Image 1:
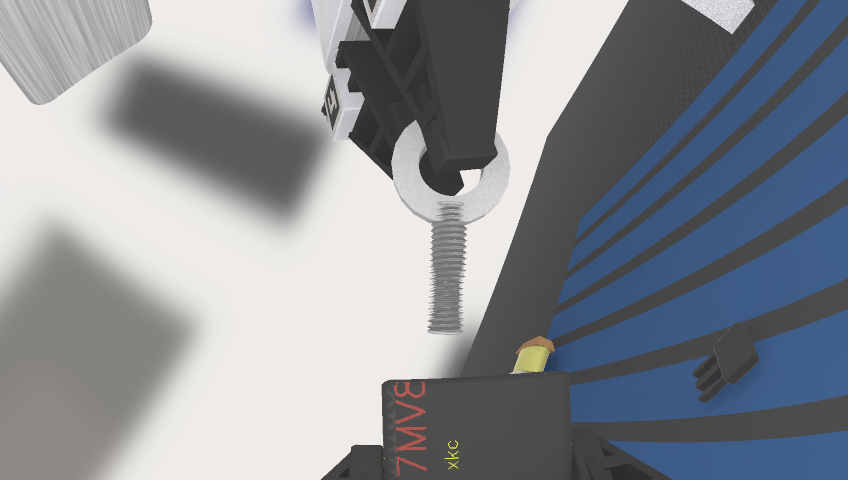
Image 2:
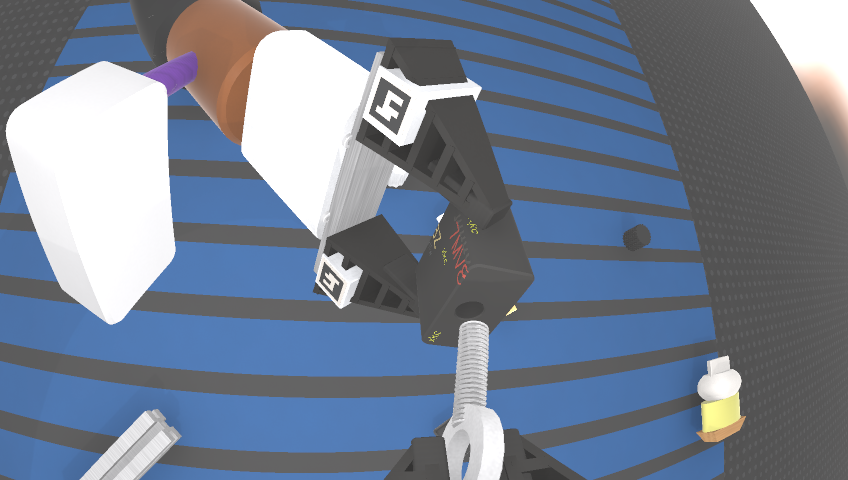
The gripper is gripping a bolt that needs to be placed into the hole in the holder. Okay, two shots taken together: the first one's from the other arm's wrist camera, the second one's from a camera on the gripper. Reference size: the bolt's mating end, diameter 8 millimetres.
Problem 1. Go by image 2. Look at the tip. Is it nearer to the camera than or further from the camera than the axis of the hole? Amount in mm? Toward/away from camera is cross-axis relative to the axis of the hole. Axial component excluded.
Nearer, 6 mm

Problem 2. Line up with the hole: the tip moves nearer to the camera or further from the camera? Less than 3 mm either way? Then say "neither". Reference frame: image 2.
Further

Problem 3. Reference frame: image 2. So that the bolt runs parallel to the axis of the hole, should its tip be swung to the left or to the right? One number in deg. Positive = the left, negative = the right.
11

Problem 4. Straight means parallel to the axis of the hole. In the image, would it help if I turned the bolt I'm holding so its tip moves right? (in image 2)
No
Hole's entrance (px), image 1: (470, 378)
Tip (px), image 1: (445, 333)
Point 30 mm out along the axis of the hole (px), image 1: (463, 245)
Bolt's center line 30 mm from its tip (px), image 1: (450, 194)
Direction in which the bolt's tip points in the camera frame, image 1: [-0.04, 0.99, -0.14]
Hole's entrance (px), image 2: (469, 311)
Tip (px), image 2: (474, 328)
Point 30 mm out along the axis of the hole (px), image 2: (486, 406)
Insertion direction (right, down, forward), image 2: [-0.07, -0.69, 0.72]
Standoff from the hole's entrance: 10 mm
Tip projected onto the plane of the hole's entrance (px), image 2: (468, 298)
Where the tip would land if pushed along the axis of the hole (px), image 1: (447, 379)

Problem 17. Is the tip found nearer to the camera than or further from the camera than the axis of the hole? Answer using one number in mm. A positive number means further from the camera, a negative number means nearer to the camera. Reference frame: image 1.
-3

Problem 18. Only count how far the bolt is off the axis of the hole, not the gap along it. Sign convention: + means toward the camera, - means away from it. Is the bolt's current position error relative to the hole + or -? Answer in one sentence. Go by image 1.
The error is +.
